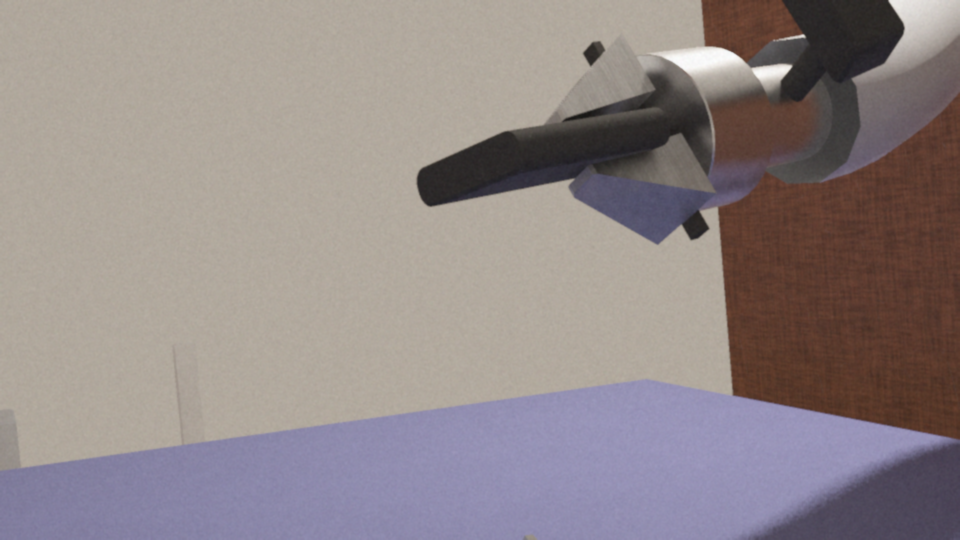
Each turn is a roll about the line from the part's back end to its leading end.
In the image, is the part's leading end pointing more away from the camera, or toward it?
Toward
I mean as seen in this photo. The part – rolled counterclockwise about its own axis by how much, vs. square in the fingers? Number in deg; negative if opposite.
-19
